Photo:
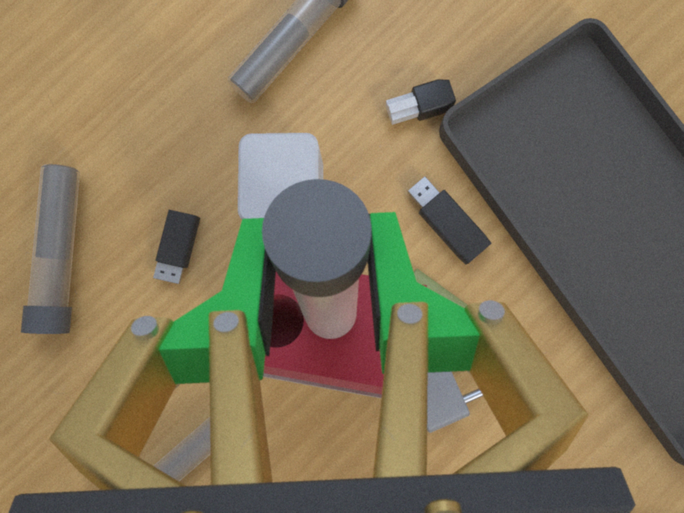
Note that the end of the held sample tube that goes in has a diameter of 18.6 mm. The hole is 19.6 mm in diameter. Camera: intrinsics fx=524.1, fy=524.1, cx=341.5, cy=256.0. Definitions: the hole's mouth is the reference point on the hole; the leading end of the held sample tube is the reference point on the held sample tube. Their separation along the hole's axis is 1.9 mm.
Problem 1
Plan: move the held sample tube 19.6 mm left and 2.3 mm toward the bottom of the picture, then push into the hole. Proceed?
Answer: Yes. It's already straight, so go ahead.
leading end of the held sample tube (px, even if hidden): (330, 313)
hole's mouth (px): (276, 320)
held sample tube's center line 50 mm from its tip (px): (324, 276)
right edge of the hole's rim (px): (303, 320)
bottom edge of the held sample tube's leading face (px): (330, 336)
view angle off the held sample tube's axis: 12°
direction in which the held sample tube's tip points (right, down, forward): [0.01, 0.30, 0.95]
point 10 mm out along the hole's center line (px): (273, 315)
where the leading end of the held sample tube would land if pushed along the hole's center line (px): (330, 314)
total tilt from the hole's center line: 1°
